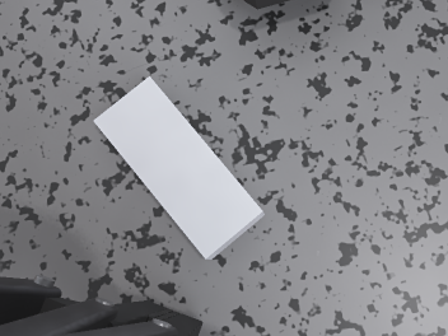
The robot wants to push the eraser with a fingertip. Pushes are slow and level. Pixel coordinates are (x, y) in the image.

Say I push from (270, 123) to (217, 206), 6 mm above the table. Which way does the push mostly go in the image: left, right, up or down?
down

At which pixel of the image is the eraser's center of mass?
(180, 168)

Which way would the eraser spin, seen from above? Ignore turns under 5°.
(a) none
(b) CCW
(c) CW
c
